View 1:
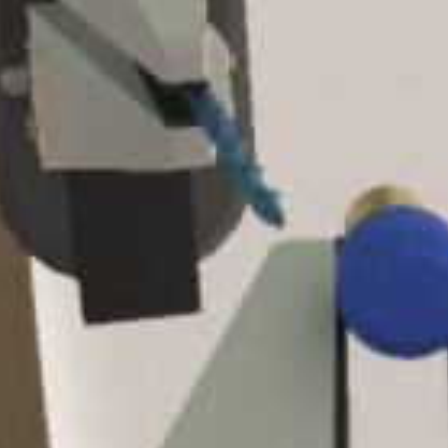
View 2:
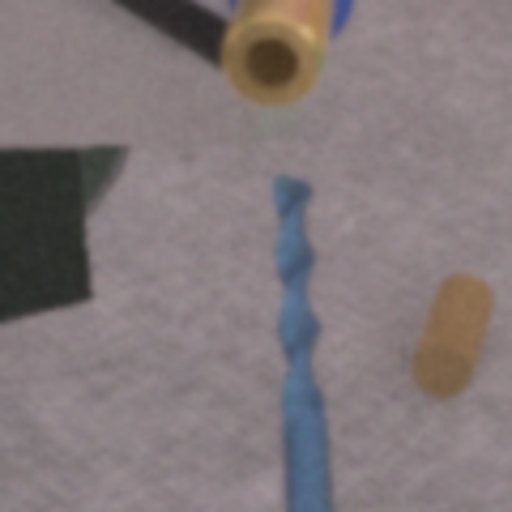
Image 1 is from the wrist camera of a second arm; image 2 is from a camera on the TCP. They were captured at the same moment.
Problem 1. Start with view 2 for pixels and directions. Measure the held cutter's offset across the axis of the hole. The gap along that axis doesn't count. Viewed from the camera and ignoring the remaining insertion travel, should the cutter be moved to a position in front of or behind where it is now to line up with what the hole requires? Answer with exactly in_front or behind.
in_front
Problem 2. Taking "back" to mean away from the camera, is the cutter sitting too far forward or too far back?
too far back
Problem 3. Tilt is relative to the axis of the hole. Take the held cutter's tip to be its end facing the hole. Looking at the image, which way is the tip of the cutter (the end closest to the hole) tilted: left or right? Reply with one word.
left
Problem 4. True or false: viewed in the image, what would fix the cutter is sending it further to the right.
False
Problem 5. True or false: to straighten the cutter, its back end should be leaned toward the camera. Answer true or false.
true
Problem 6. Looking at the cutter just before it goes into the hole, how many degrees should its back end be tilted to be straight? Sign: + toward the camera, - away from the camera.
+10°
